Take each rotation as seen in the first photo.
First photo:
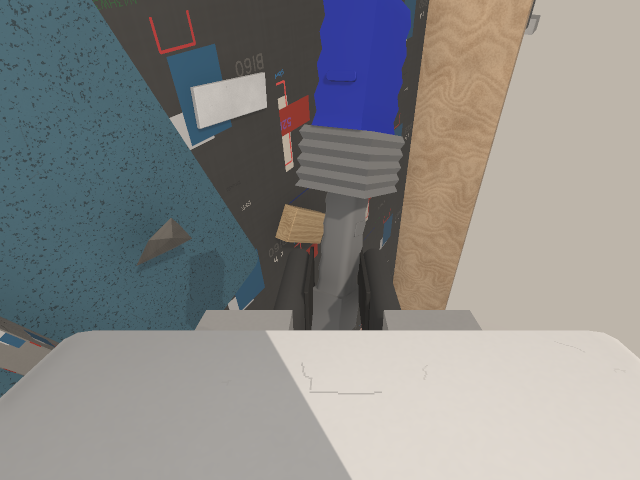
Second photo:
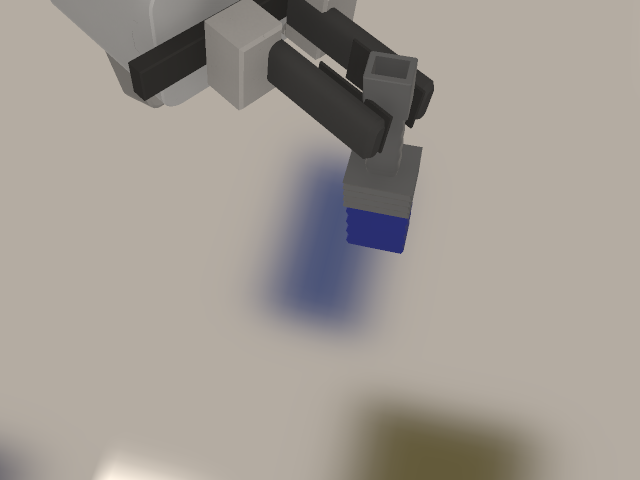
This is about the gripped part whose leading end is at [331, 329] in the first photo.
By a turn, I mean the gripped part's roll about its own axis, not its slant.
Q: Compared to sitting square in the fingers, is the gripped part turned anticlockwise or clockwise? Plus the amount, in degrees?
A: 29° clockwise
